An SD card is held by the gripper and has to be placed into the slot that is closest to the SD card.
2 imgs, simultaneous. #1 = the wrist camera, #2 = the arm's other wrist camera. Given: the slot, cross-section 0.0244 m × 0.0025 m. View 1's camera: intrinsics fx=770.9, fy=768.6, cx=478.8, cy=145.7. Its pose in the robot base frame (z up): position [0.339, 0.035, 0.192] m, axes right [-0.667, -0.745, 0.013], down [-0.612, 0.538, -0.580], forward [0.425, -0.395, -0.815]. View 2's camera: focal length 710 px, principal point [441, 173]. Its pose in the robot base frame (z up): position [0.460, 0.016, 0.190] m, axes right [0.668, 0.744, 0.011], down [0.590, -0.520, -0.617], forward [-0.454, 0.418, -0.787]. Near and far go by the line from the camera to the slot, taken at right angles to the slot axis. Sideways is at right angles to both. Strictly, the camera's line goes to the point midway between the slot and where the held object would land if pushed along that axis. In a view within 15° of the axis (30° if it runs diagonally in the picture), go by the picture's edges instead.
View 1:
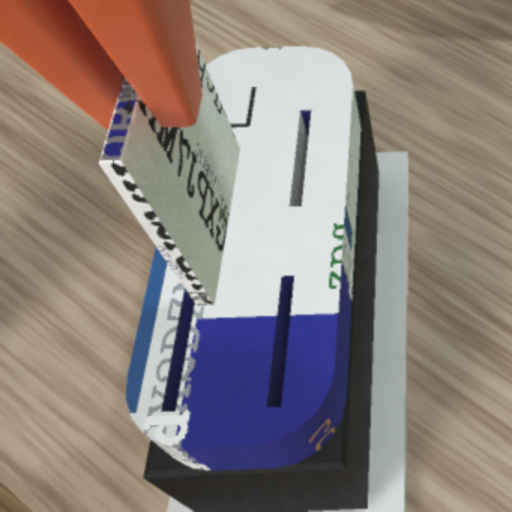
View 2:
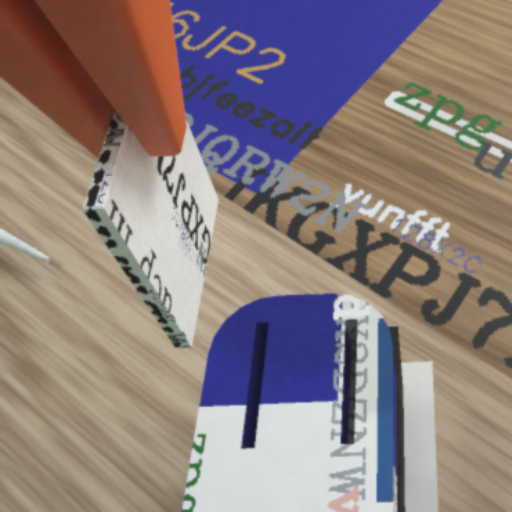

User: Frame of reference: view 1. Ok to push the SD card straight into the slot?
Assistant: Yes. It's lined up and straight, so slide it straight in.
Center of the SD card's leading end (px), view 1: [220, 222]
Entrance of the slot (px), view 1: [281, 338]
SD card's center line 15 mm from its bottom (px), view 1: [187, 159]
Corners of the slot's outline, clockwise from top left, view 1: [281, 275], [294, 275], [281, 407], [266, 407]
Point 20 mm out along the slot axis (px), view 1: [256, 290]
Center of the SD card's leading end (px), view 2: [198, 269]
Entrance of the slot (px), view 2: [255, 382]
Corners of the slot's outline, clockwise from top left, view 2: [256, 322], [269, 322], [254, 448], [240, 448]
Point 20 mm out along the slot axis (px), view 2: [232, 335]
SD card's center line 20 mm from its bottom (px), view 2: [155, 183]
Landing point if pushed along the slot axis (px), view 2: [255, 381]
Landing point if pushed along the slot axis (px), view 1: [281, 338]
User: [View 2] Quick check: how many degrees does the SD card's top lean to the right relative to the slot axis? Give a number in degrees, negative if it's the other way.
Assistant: 0
